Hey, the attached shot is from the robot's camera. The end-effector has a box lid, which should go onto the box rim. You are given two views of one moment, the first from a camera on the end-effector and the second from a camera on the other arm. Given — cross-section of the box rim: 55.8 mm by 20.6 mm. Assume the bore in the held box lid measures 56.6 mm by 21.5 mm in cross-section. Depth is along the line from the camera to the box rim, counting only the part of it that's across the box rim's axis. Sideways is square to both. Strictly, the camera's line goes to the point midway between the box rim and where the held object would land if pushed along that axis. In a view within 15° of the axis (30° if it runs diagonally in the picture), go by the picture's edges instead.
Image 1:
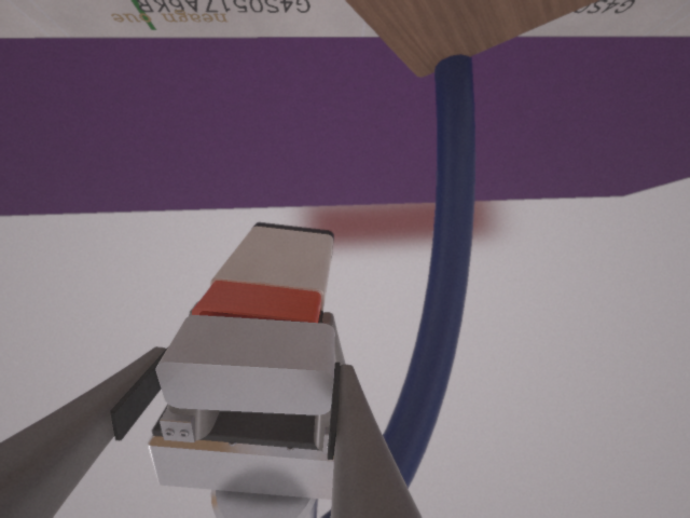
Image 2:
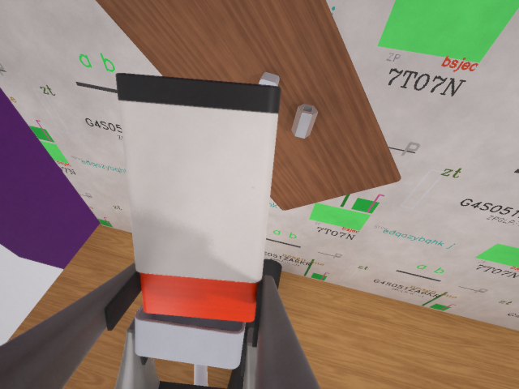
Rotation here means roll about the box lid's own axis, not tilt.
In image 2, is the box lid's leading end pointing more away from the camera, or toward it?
Toward
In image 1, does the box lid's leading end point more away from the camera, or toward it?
Away
